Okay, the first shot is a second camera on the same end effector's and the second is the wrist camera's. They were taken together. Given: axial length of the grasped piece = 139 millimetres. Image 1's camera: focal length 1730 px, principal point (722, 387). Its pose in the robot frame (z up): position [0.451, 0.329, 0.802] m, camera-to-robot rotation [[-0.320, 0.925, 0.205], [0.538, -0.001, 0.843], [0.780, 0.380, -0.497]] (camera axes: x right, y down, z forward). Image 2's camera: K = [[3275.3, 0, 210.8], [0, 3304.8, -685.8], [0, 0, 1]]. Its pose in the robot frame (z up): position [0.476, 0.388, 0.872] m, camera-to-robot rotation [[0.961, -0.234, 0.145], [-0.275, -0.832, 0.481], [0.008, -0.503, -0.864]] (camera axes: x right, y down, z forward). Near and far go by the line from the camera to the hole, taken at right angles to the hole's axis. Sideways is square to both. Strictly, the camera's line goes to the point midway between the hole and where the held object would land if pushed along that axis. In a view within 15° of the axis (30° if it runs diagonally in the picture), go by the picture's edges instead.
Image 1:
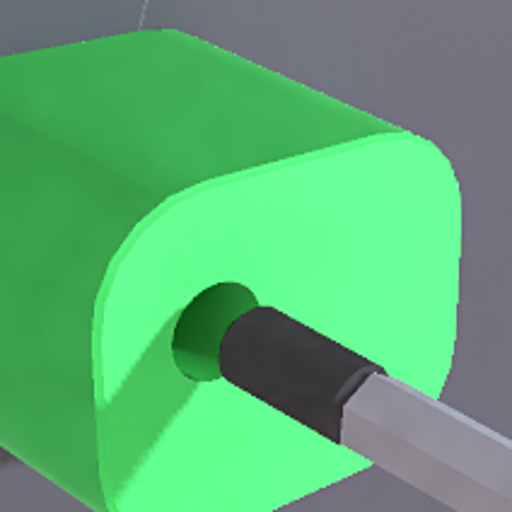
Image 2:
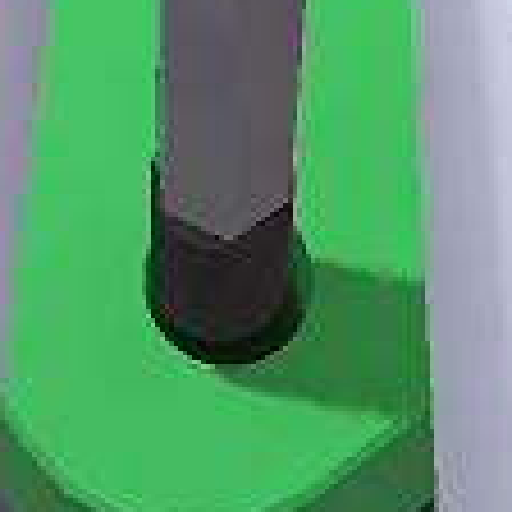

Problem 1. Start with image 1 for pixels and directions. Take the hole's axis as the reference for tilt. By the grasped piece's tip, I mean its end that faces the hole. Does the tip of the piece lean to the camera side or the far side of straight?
It leans to the camera side, by 8°.

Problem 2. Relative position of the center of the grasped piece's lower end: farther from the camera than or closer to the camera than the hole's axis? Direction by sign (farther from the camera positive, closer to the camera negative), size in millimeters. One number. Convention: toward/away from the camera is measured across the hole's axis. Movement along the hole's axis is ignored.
-1.1

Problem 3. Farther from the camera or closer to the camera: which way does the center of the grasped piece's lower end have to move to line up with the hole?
Farther

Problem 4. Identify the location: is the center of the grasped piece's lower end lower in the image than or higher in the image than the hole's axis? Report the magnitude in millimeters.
Higher, 0.5 mm
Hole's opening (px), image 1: (217, 332)
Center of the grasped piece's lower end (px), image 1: (242, 339)
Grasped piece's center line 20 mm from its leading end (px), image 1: (427, 443)
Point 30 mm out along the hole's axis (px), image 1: (468, 476)
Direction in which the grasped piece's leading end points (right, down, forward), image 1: [-0.83, -0.42, 0.37]
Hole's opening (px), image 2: (228, 278)
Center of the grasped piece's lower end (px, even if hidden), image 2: (218, 280)
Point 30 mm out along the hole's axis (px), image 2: (236, 113)
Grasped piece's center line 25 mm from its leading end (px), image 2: (226, 70)
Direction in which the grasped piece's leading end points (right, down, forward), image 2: [-0.01, 0.62, 0.79]
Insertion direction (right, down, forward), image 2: [-0.01, 0.50, 0.86]
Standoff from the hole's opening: 4.0 mm
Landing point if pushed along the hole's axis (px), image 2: (217, 299)
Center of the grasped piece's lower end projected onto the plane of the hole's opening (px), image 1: (211, 322)
